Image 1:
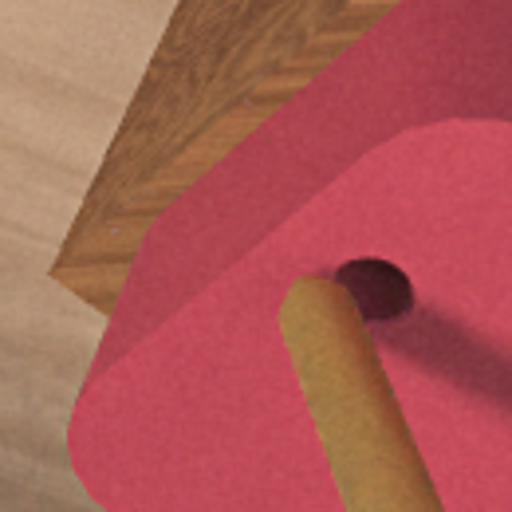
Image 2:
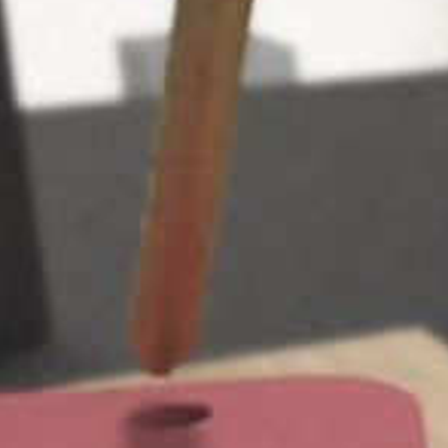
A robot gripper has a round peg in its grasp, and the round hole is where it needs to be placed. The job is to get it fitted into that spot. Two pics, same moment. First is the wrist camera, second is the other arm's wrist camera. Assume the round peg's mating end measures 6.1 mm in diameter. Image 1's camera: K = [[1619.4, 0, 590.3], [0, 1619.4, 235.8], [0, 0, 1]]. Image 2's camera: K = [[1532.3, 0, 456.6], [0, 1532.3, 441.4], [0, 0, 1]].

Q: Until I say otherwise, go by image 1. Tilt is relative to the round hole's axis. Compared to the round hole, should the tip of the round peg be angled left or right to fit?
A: Right.

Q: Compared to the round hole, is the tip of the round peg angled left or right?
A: Left.

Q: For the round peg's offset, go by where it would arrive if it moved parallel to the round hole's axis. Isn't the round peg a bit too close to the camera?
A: Yes

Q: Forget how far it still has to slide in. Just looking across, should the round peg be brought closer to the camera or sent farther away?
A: farther away

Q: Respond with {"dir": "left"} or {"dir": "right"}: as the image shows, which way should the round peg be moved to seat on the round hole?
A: {"dir": "right"}

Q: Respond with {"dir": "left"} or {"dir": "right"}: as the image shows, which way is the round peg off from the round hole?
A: {"dir": "left"}

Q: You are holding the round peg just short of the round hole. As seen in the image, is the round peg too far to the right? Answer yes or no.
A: No

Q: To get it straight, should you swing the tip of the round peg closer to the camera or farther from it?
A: closer

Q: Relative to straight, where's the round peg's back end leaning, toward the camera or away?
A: It's leaning toward the camera.

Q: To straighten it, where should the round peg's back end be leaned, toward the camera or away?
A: It should be leaned away from the camera.
